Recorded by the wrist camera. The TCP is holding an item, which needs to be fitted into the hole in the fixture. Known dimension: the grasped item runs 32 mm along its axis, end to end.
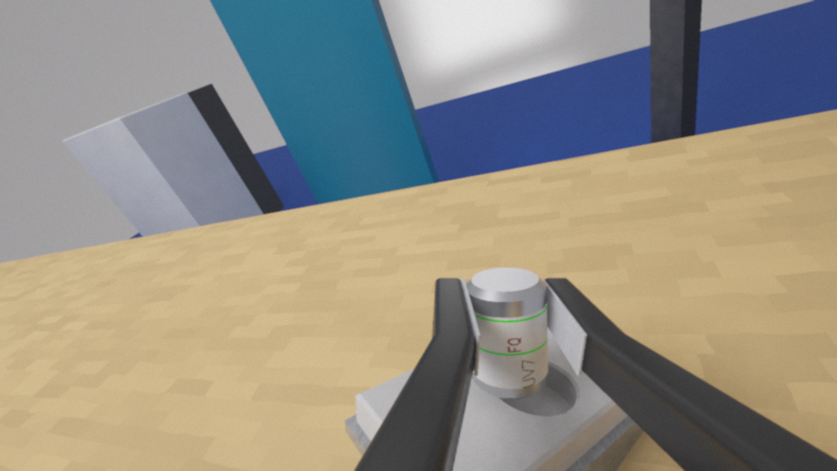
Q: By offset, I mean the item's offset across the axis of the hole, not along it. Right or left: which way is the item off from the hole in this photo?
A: It's off to the left.
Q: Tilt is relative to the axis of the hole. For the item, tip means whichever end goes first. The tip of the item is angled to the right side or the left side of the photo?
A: It is angled to the right side.
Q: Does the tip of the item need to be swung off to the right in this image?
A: No.
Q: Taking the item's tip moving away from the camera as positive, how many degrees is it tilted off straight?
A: -2°
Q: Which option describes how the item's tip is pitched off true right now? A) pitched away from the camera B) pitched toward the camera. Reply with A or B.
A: B
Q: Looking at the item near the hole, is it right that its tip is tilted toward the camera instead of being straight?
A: Yes
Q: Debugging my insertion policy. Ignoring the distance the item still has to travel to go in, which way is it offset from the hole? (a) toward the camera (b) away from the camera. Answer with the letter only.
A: a
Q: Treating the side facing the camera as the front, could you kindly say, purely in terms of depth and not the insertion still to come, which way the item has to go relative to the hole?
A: Toward the back
